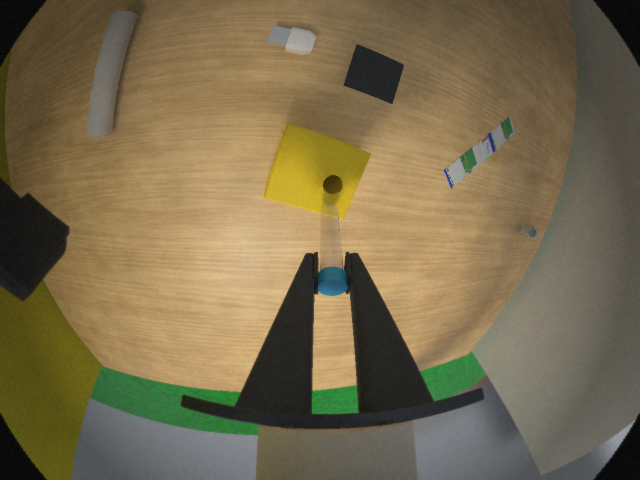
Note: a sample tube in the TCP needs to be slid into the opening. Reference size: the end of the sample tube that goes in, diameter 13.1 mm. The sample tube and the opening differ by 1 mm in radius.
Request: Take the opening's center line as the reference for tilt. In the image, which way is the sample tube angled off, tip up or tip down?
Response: Tip up

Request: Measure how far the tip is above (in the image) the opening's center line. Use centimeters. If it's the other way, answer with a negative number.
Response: -1.6

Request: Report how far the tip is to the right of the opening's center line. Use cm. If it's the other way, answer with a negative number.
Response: -0.4

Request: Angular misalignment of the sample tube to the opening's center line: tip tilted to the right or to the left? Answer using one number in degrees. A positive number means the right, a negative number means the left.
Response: +9

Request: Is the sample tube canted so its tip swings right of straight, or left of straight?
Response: Right

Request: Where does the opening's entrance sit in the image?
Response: [333, 184]

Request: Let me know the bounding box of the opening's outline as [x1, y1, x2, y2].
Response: [323, 175, 342, 194]

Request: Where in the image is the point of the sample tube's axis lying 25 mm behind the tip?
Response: [330, 231]

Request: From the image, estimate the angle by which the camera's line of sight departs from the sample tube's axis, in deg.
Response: 36

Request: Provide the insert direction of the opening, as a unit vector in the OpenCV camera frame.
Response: [-0.16, -0.49, 0.86]

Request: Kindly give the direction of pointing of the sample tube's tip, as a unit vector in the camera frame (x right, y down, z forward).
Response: [0.00, -0.70, 0.72]

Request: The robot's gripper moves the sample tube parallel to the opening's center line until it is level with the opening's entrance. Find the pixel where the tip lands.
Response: [327, 205]

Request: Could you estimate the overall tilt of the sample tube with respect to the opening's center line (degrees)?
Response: 17
